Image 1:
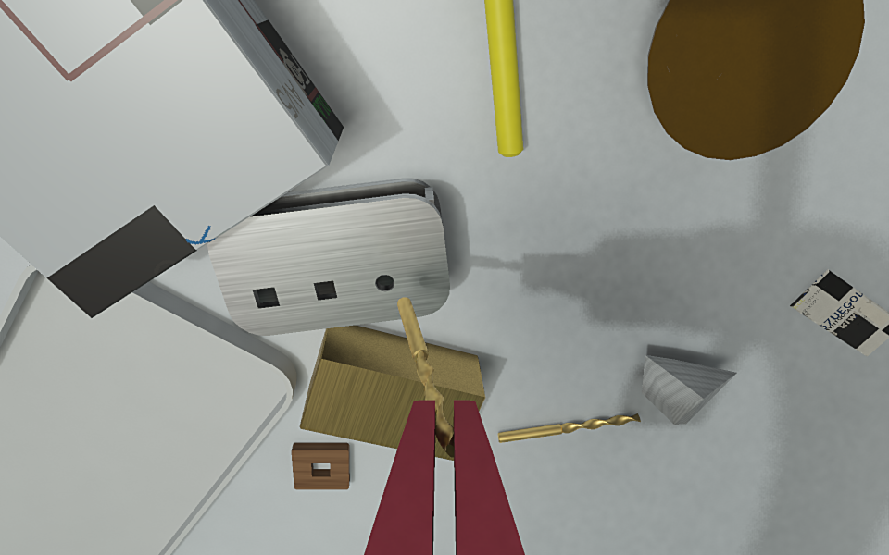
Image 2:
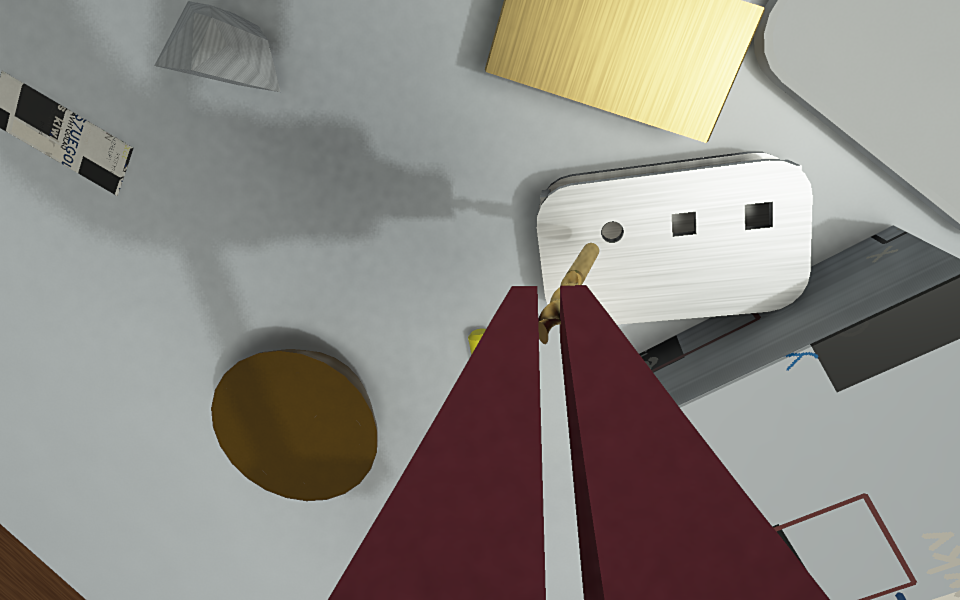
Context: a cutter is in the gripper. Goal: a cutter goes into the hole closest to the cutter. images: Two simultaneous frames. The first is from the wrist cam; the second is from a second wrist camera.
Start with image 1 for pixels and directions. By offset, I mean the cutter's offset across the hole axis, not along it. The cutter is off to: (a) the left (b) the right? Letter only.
b
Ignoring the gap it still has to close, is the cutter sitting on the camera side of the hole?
Yes
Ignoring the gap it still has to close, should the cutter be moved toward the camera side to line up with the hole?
No
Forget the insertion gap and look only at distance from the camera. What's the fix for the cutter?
Move it away from the camera.
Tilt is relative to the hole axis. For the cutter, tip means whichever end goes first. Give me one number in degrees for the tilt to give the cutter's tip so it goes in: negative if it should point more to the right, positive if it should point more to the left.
-10°
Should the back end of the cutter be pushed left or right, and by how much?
Left, 10°
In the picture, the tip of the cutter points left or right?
left
